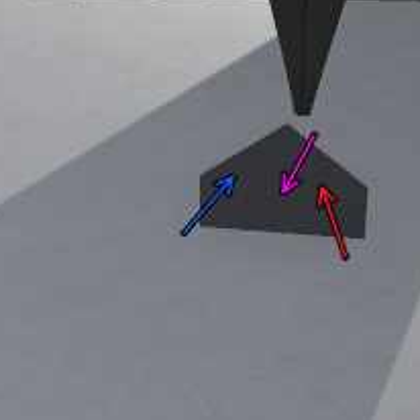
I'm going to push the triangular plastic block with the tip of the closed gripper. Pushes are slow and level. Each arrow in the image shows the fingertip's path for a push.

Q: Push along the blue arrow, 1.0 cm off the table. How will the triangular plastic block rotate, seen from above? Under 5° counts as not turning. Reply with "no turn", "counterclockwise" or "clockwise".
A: clockwise
